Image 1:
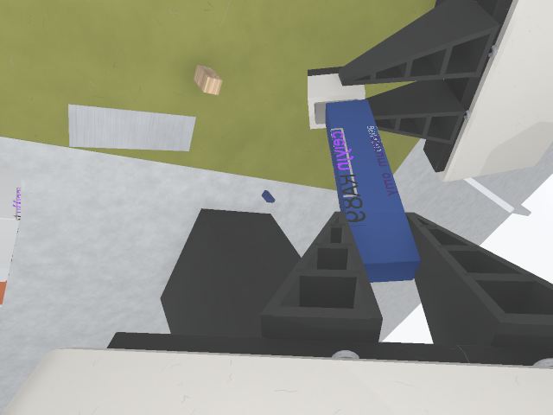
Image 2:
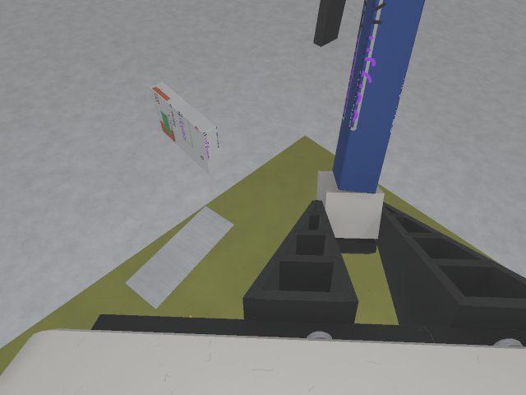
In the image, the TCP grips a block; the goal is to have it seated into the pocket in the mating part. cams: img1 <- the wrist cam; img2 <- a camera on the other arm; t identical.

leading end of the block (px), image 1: (345, 112)
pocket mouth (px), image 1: (336, 112)
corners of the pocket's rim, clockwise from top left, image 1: (314, 102), (358, 98), (357, 121), (315, 124)
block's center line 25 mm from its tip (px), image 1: (354, 146)
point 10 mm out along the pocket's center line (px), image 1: (337, 126)
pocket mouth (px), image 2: (347, 180)
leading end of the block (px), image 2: (352, 181)
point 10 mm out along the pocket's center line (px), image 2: (350, 154)
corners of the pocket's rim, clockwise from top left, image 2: (325, 172), (359, 173), (373, 190), (333, 189)
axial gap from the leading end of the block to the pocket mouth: 1.3 mm
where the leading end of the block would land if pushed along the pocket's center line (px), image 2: (351, 184)
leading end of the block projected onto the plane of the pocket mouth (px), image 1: (345, 110)

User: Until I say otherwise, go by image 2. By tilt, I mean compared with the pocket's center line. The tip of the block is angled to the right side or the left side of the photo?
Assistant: It is angled to the left side.

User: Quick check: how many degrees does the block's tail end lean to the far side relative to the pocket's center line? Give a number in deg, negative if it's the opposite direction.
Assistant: -3

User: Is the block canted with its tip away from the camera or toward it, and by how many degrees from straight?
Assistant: Tip away from the camera, 3°

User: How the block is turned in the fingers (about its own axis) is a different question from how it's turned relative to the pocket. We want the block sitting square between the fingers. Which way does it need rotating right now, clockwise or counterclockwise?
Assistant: It needs rotating clockwise, by 3°.

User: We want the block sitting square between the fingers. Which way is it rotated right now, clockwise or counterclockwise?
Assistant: Right now it's rotated counterclockwise, by 3°.

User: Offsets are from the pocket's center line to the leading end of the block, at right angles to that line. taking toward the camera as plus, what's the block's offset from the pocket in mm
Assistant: +4.3 mm

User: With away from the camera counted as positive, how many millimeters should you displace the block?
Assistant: 4.3 mm

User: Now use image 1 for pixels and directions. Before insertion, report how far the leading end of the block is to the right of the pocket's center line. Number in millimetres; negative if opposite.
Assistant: +4.5

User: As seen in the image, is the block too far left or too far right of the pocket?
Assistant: Too far right

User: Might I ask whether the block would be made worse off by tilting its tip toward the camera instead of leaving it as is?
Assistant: No

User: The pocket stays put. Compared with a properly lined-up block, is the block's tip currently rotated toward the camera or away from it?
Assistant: The tip is rotated 5° away from the camera.
